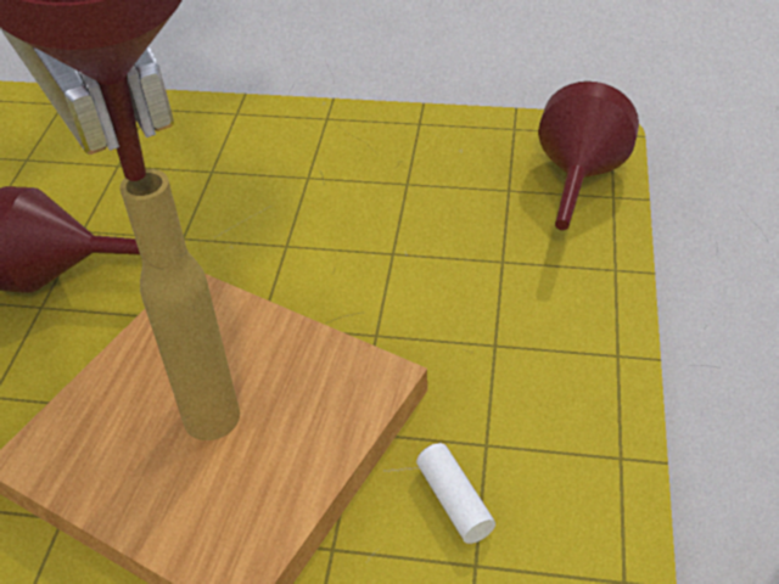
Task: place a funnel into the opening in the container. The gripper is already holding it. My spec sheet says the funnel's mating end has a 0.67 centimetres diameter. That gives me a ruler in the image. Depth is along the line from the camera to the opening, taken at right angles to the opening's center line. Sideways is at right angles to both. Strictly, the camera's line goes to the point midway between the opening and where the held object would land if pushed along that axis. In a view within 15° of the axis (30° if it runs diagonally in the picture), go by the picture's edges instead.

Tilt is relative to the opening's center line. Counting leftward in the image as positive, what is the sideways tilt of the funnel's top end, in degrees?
-1.6°
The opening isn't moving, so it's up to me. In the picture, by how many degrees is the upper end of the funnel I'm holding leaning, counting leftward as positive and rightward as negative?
-1.6°
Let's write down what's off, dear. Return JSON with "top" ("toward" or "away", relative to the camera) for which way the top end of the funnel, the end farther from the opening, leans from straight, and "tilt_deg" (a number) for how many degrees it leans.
{"top": "toward", "tilt_deg": 10.0}
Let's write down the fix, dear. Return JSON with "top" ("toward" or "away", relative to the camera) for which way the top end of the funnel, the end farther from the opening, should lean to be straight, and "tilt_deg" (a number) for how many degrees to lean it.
{"top": "away", "tilt_deg": 10.0}
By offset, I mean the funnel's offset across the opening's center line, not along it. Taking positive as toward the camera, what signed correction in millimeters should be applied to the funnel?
+1.1 mm
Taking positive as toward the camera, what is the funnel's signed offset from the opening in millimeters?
-1.1 mm
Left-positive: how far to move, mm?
-1.3 mm
